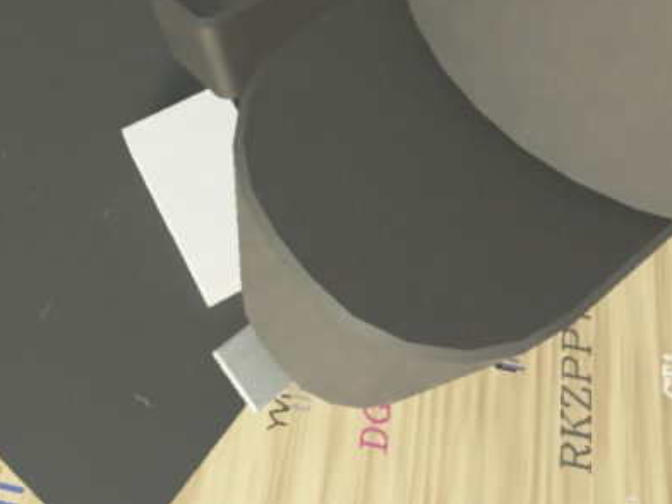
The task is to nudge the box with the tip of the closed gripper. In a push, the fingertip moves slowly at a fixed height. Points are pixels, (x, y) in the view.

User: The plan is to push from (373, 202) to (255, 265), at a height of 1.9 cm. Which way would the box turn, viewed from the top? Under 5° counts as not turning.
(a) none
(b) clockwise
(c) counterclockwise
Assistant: b
